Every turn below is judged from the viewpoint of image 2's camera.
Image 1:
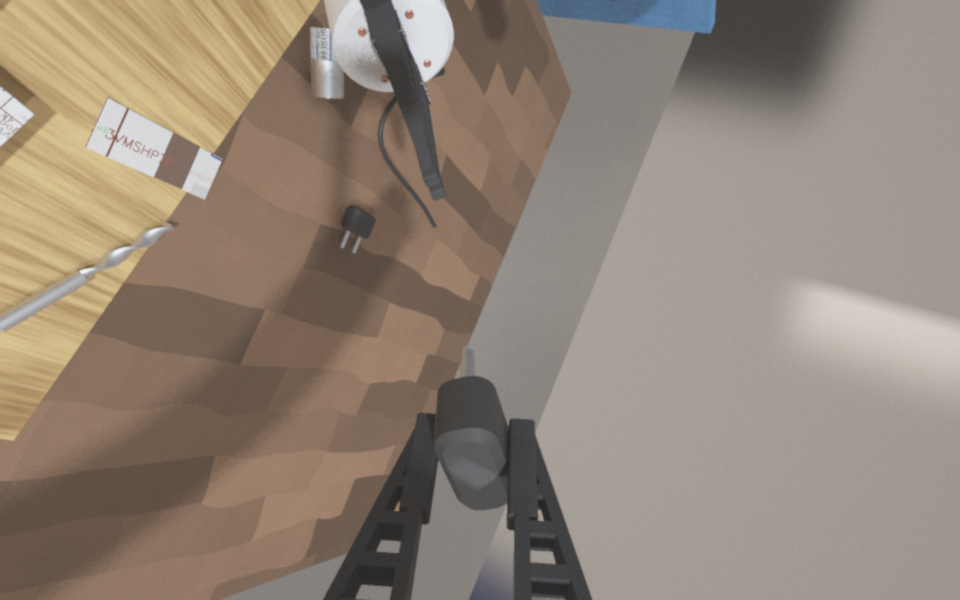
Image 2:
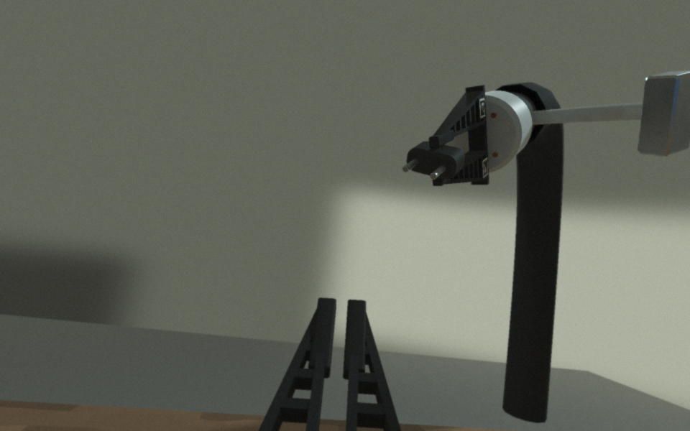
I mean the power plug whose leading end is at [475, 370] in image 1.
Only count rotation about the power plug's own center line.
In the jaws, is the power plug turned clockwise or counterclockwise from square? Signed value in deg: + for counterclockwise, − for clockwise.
-16
